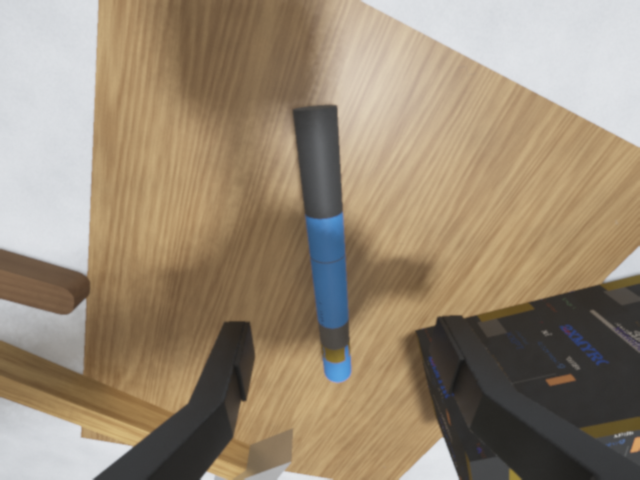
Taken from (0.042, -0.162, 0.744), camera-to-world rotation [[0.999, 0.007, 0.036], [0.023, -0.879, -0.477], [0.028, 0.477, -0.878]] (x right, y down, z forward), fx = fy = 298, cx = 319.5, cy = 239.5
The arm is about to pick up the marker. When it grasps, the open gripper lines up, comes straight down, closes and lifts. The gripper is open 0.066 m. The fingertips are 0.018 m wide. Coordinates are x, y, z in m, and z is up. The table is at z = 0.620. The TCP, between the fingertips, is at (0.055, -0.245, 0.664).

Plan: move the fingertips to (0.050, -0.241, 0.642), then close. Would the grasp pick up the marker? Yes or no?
No
